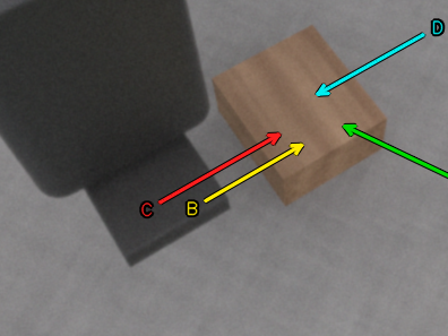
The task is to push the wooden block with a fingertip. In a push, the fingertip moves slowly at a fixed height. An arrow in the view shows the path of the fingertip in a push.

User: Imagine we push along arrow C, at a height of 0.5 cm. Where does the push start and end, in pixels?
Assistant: From (160, 202) to (278, 134)

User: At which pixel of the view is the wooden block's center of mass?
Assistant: (299, 114)

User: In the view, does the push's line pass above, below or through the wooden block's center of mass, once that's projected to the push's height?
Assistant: Through it

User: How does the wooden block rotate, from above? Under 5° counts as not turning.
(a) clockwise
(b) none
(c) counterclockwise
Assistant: b
